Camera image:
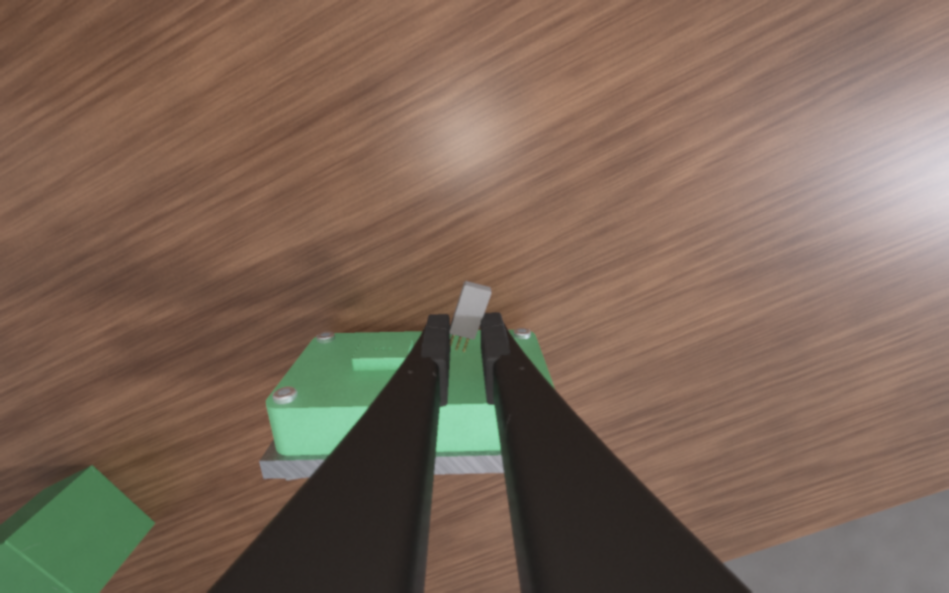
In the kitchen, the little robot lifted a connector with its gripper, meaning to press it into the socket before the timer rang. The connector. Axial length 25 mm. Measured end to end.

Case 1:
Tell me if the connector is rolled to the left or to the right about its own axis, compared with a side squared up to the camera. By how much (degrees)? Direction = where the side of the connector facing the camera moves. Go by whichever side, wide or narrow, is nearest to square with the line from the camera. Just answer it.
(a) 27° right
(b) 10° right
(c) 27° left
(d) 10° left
b
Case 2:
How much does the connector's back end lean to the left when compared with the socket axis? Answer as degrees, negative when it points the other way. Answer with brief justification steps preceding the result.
Tip at (456, 349)
20 mm back along its center line: (473, 300)
If it were straight, that would be at (454, 294)
The difference has a component of 17.0 px to the right
At about 3.12 px/mm, that's 17.0 / 3.12 = 5.4 mm
Its back end leans asin(5.4 / 20) = 16° that way, so its tip points to the left
Final answer: -16
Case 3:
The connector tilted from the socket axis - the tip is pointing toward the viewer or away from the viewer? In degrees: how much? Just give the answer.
11° away
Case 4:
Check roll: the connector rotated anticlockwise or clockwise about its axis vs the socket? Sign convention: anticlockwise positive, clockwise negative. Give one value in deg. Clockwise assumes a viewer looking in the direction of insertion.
+1
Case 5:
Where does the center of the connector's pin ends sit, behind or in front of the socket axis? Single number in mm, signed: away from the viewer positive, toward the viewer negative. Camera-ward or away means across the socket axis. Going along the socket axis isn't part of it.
-10.2
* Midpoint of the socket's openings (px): (383, 348)
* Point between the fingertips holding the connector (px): (465, 331)
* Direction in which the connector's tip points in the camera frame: [-0.29, 0.83, 0.47]
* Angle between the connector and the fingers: 77°
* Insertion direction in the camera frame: [0.01, 0.93, 0.35]
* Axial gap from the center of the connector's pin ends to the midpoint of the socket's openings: 2.6 mm
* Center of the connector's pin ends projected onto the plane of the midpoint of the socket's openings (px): (456, 356)
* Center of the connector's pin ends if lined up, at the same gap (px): (382, 342)
